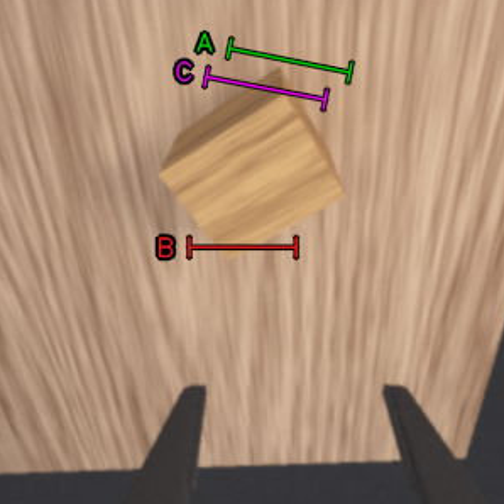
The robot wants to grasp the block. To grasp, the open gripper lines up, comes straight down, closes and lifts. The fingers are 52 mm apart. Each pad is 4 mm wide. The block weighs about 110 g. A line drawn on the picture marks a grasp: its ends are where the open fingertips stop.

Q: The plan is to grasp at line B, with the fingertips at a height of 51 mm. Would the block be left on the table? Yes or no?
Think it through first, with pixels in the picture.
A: Open fingertips: (189, 247) and (296, 247)
Way in: clear.
The fingers overlap it by 5 mm from their tips.
They meet a corner or a slope.
That's too steep for friction to hold.
Answer: Yes
